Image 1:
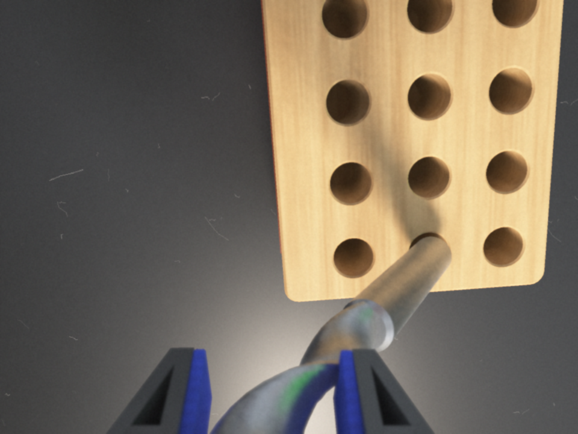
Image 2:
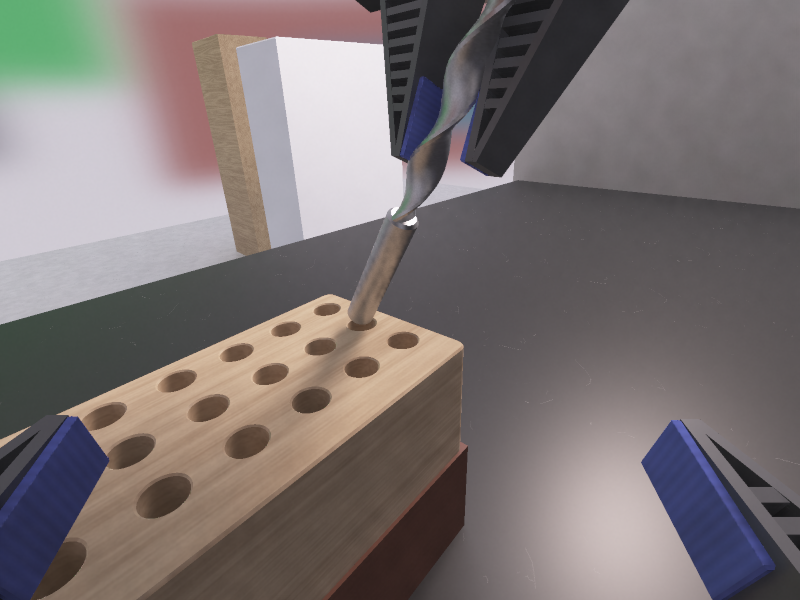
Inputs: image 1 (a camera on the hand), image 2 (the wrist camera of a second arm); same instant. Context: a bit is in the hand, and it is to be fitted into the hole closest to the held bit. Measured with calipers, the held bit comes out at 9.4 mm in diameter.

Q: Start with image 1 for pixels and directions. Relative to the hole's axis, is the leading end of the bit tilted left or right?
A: Right
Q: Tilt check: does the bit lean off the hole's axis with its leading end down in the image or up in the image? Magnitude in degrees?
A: 1° down
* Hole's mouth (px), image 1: (428, 252)
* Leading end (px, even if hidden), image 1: (433, 254)
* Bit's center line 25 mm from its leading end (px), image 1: (403, 286)
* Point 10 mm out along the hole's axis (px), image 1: (442, 265)
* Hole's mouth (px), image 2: (361, 323)
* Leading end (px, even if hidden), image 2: (359, 315)
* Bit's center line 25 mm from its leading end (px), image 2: (380, 268)
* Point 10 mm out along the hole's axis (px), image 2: (359, 298)
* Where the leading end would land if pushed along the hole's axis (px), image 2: (360, 324)
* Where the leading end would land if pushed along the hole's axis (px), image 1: (428, 249)
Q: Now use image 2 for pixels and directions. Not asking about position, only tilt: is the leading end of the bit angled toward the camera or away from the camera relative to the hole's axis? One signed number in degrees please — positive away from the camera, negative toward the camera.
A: 27
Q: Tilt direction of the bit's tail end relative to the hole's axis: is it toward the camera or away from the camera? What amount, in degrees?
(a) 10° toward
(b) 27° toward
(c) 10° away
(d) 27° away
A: b
